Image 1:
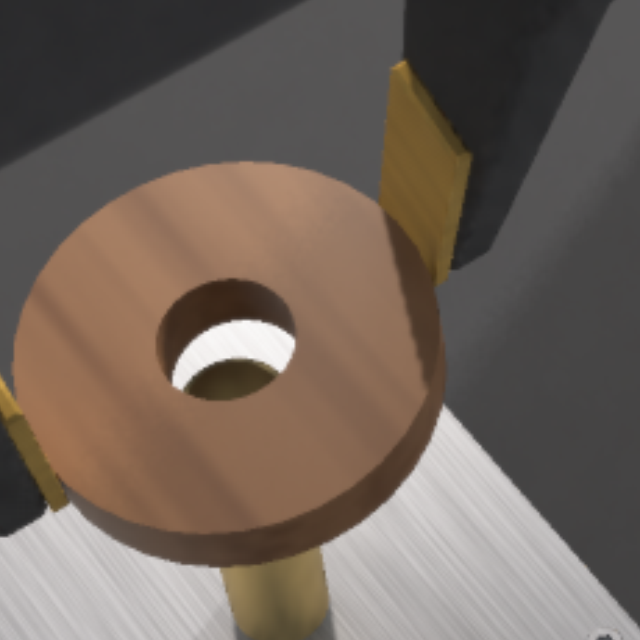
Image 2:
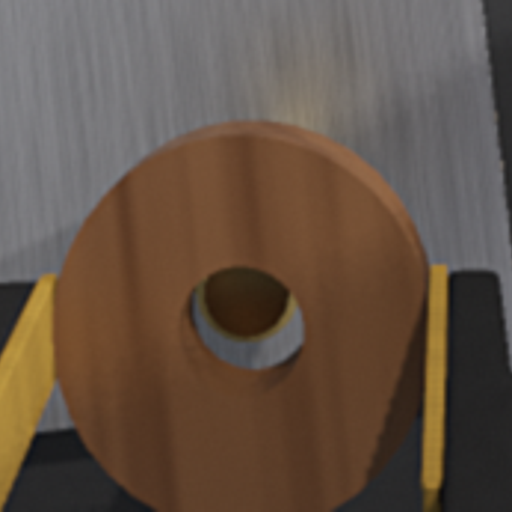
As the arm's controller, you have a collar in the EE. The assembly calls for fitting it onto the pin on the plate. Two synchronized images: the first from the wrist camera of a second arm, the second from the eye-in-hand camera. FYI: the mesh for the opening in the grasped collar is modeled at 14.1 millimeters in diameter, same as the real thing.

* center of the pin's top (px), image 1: (234, 404)
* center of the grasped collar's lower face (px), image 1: (240, 379)
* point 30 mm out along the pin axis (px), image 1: (198, 245)
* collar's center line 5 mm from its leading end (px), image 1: (231, 354)
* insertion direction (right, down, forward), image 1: [0.00, 0.45, 0.89]
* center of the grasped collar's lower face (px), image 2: (252, 306)
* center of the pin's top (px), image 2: (246, 293)
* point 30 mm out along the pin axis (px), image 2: (213, 406)
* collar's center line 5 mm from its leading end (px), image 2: (245, 321)
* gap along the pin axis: 4.2 mm
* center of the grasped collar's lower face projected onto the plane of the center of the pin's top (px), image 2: (256, 292)
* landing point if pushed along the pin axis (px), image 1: (244, 399)
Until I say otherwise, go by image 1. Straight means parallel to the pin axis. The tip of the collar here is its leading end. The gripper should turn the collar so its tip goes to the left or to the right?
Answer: So the tip goes to the left.
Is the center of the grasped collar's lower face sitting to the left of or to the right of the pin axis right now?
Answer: right
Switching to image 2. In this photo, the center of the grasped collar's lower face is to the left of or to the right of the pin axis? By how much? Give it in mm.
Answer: right, 1.1 mm
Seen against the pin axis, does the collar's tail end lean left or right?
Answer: left
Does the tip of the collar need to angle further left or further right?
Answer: Further left
